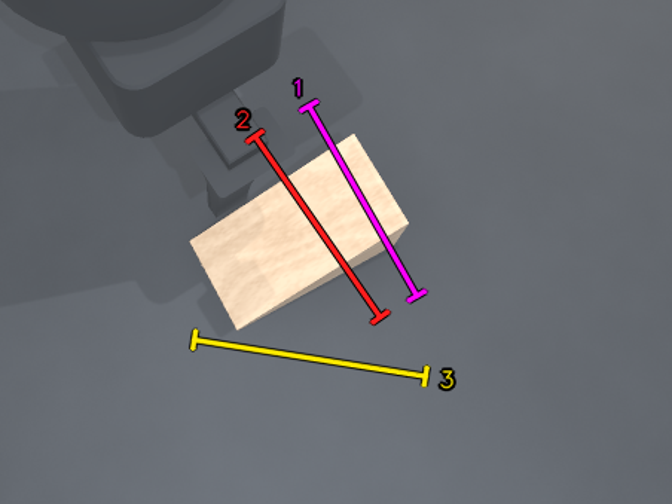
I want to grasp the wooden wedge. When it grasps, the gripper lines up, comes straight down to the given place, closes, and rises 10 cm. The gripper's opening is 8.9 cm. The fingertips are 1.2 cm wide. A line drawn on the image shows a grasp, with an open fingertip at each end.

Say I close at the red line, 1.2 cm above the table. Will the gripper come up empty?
No.
